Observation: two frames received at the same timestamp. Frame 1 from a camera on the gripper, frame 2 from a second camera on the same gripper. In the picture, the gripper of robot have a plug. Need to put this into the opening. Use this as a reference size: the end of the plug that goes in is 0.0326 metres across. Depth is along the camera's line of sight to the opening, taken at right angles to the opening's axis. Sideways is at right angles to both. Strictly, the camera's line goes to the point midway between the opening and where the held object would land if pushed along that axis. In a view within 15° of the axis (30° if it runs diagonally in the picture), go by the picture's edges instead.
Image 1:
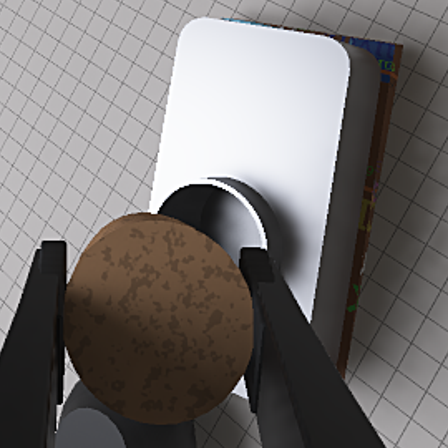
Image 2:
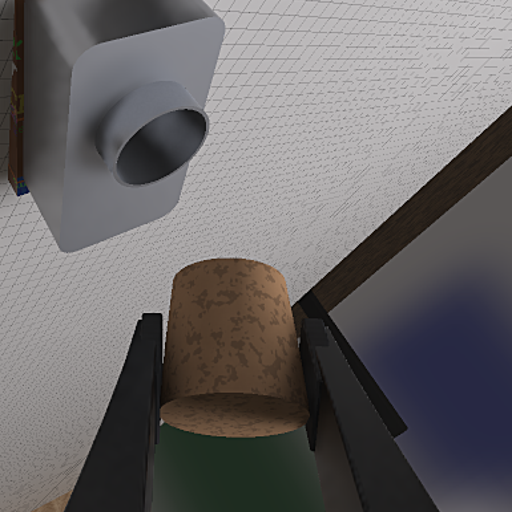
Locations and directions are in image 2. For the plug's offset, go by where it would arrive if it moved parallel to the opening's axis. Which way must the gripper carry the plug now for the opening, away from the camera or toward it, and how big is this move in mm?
Away from the camera, 4 mm.

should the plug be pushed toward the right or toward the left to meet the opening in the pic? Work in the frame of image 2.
toward the right

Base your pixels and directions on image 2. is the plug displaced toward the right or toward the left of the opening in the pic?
toward the left

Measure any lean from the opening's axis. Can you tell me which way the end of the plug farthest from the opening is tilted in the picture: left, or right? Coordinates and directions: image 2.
Left

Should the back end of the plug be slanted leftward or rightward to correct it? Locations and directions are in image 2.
It should be slanted rightward.

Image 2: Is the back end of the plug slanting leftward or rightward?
It slants leftward.
